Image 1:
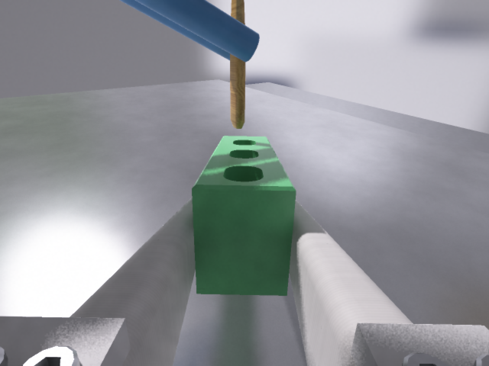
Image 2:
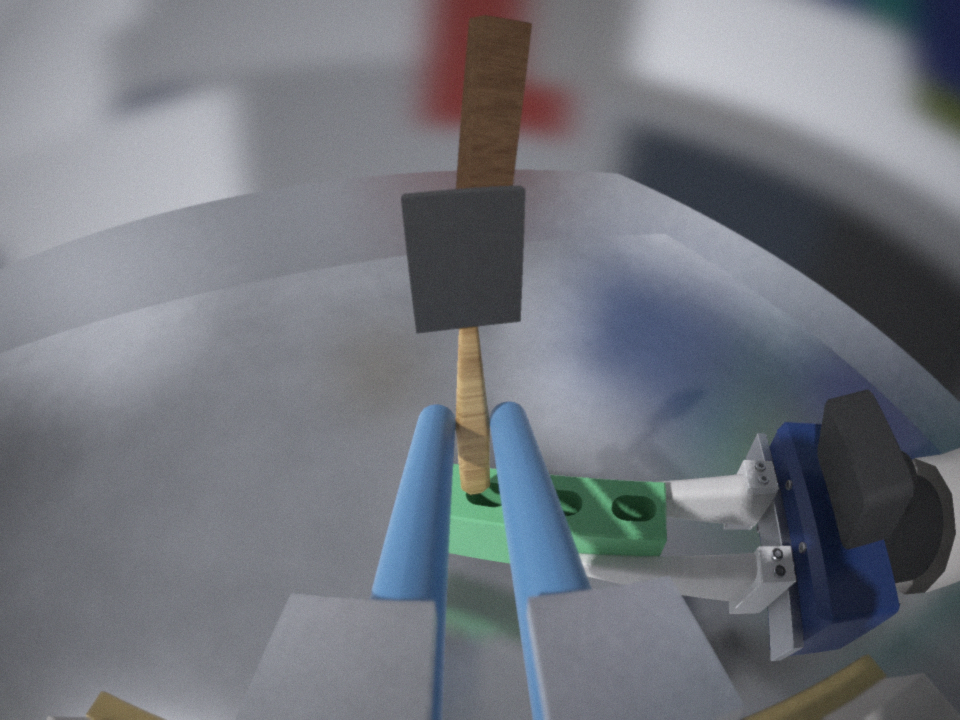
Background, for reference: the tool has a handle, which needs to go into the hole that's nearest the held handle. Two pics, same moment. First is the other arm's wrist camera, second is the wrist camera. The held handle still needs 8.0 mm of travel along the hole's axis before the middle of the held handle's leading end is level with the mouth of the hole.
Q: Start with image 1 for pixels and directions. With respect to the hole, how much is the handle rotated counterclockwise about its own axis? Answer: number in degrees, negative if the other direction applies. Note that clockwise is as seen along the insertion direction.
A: 25
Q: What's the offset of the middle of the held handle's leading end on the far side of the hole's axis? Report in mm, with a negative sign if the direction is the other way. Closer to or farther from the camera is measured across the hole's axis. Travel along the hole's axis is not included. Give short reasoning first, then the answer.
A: Image 1: leading end at [237, 127], hole at [244, 142]
Image 2: leading end at [475, 490], hole at [487, 494]
Let g be the gap along the axis, d the offset away from image 1's camera, and s the offset to the right in image 1
s ≈ -4.1 mm
In image 1 it looks 8.4 mm out along the axis: 0.99 g + 0.16 d = 8.4
In image 2 it looks -4.5 mm across the axis (right is positive): -0.92 d + 0.39 s = -4.5
Solving: g = 8.0 mm, d = 3.2 mm
So: 3.2
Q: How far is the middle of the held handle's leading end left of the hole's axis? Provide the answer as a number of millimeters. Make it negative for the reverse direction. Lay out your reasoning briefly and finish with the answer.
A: Leading end at [237, 127], hole at [244, 142]
Gap along the axis ≈ 8.0 mm
Pushed straight in, it lands at [237, 141]
Its miss has a component of 7.1 px left
Scale that way ≈ 1.72 px/mm
Offset = 7.1 / 1.72 = 4.1 mm
So: 4.1
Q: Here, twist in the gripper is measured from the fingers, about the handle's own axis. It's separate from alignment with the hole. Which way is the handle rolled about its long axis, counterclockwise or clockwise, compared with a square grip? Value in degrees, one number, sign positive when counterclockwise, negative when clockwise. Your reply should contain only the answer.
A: 7
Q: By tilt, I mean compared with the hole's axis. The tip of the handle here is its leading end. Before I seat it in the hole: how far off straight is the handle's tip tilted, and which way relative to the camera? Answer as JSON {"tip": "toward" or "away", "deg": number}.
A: {"tip": "away", "deg": 7}
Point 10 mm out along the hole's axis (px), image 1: [244, 124]
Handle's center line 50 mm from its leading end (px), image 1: [237, 26]
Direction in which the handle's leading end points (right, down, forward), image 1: [-0.01, 0.90, 0.43]
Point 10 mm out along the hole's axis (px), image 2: [484, 480]
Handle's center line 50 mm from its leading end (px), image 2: [472, 408]
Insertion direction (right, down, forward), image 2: [0.14, 0.79, 0.59]
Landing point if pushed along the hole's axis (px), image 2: [478, 500]
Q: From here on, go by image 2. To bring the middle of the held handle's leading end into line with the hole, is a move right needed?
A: Yes
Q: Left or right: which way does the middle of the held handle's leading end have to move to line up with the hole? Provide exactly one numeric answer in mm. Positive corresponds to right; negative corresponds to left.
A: 4.5
